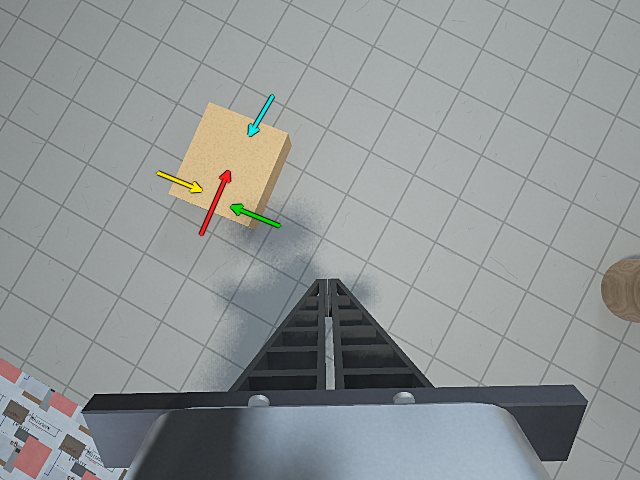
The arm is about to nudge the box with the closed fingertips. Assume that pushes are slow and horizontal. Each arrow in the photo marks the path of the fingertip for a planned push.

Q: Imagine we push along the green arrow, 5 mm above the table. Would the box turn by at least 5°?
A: Yes.
